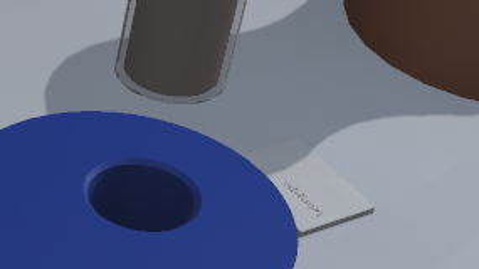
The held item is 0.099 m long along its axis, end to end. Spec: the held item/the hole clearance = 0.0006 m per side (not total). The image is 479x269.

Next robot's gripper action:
Tilt the held item's top 8 degrees closer to the camera, pivoting on its tip. Move the held item 2 mm farther from the camera. Then slide it straight in.
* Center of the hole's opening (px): (142, 193)
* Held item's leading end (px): (168, 81)
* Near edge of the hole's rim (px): (134, 226)
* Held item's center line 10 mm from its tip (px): (180, 29)
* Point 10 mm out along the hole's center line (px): (152, 152)
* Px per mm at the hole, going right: 5.1
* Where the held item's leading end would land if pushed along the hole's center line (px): (140, 200)
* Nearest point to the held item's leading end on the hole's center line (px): (170, 75)
